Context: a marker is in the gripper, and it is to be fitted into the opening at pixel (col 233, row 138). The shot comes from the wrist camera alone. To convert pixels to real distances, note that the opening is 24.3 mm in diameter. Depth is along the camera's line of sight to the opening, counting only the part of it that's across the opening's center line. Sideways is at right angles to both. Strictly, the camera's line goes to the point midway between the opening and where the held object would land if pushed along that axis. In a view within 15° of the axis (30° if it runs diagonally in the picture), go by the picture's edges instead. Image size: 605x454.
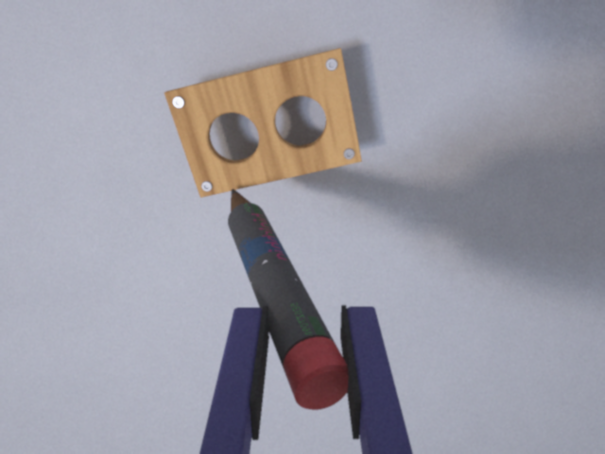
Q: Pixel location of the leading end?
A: (232, 190)

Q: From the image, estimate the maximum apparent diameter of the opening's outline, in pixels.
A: 53 px

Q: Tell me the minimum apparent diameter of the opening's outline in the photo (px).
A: 49 px

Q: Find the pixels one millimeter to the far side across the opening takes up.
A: 2.0

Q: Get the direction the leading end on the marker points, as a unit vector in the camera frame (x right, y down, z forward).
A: [-0.32, -0.49, 0.81]

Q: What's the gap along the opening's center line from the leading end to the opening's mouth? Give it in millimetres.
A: 5.1 mm

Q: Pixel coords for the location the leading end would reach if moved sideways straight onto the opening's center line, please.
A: (231, 141)

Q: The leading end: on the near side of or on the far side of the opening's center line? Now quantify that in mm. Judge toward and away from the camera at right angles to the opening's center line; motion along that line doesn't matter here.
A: Far side, 21.4 mm

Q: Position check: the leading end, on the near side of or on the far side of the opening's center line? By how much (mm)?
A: Far side, 21.4 mm

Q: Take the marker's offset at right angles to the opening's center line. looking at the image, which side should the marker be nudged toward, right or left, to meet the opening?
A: left

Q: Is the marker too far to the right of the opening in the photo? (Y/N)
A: Y
